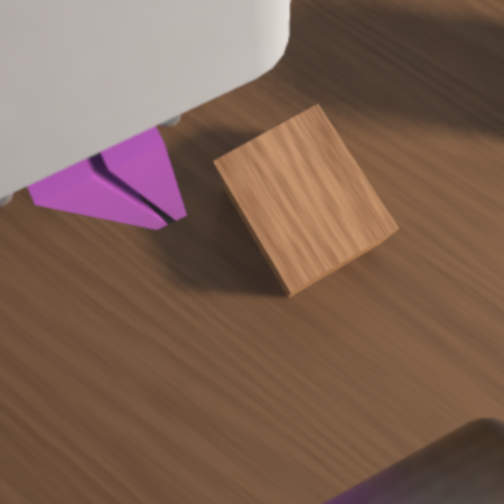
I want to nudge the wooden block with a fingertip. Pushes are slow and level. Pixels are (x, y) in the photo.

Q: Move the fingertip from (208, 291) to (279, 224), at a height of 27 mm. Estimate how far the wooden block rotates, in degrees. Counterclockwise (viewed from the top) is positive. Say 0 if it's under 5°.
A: 0
